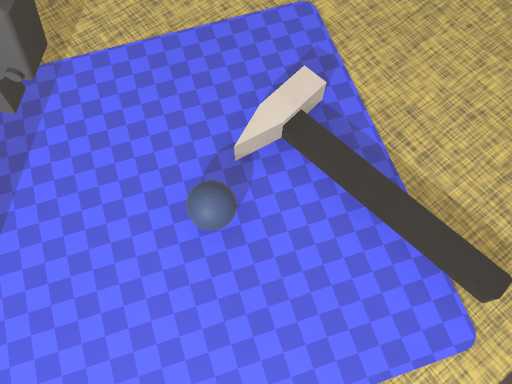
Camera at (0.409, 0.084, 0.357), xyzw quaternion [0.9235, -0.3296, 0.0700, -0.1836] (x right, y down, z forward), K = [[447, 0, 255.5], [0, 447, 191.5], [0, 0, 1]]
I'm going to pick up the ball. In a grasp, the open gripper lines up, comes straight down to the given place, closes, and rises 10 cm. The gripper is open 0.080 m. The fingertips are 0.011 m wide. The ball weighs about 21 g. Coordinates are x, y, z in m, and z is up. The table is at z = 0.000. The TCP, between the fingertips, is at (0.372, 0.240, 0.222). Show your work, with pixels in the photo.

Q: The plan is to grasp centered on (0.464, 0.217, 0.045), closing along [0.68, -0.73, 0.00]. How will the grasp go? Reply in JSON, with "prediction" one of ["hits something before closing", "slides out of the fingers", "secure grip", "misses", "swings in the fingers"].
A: Open fingertips: (146, 176) and (249, 189)
Their height above the table: 0.045 m
Way in: clear.
Between the pads: nothing. They close 0.004 m short of it.
Answer: {"prediction": "misses"}
